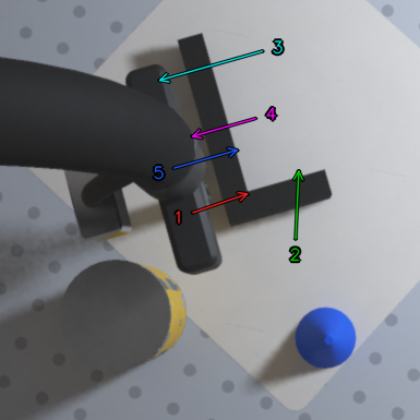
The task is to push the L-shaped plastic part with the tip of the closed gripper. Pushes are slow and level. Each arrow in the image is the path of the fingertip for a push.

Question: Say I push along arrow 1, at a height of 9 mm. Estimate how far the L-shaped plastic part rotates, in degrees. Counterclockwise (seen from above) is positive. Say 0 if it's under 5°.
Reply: 18
